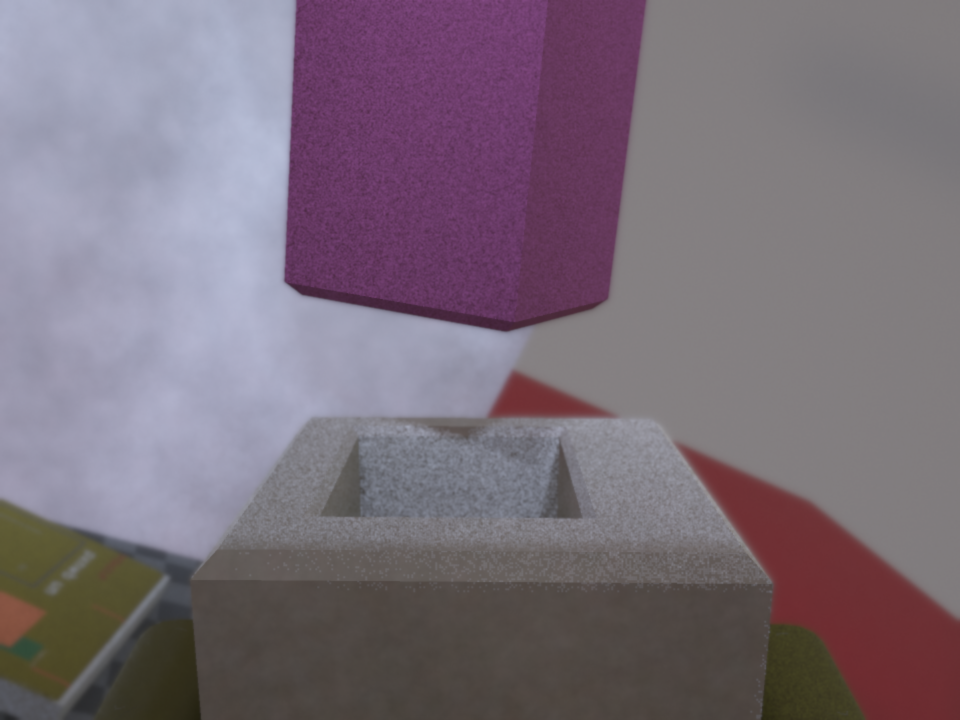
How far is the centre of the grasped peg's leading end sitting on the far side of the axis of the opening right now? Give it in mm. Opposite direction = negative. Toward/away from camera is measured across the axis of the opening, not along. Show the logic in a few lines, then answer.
Tip at [456, 303], opening at [455, 464]
Gap along the axis ≈ 18.3 mm
Pushed straight in, it lands at [456, 475]
Its miss has a component of 10.7 px to the near side
Scale that way ≈ 3.41 px/mm
Offset = 10.7 / 3.41 = 3.1 mm
Answer: -3.1
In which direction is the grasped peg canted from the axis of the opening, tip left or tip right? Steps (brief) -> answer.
Tip at [456, 303]
20 mm back along its center line: [474, 94]
If it were straight, that would be at [455, 93]
The difference has a component of 18.7 px right
At about 10.57 px/mm, that's 18.7 / 10.57 = 1.8 mm
Its tail end leans asin(1.8 / 20) = 5° that way, so its tip points left
Answer: Left
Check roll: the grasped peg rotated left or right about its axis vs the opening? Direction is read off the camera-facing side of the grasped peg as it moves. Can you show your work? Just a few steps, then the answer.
Across its tip, its midline runs from [368, 288] to [555, 319]
Matched to the opening, that would run from [349, 293] to [562, 312]
So it's rolled about 27° left
Answer: Left
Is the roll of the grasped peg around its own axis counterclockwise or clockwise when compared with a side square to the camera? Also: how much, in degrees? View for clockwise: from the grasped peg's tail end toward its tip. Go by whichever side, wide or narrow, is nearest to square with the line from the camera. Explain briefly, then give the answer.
Across its tip, its midline runs from [368, 288] to [555, 319]
Square to the camera, that would run from [348, 293] to [562, 312]
So it's rolled about 28° clockwise
Answer: Clockwise, 28°
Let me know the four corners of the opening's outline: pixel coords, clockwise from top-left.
[358, 428], [559, 429], [584, 513], [316, 512]
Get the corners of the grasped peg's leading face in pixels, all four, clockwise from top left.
[301, 295], [421, 282], [593, 309], [506, 332]
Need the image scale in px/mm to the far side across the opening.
3.3
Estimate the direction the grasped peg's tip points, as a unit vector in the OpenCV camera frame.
[-0.09, 0.98, 0.20]
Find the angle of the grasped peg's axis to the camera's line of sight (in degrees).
82°
